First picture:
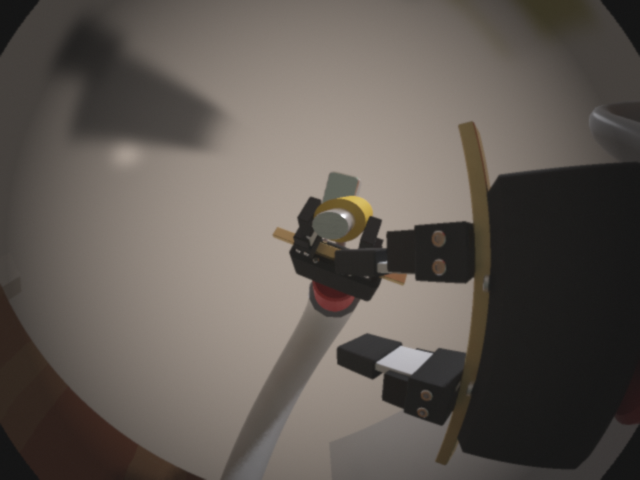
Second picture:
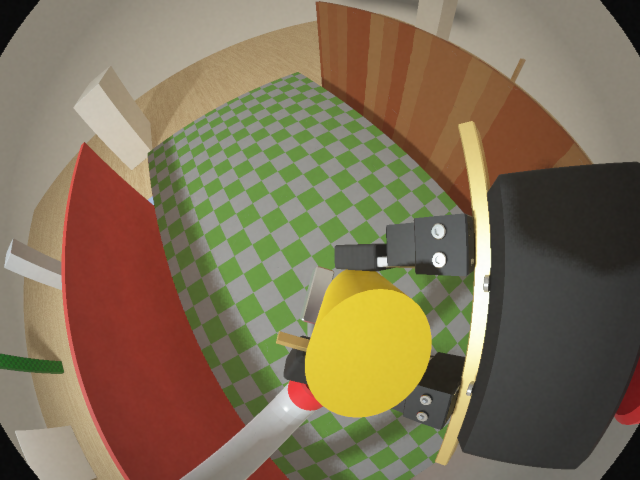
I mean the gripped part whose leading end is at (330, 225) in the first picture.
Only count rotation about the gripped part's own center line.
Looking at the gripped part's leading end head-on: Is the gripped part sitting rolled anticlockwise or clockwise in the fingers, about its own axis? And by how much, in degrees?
15° anticlockwise

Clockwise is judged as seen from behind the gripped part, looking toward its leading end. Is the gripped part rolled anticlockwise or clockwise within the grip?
clockwise
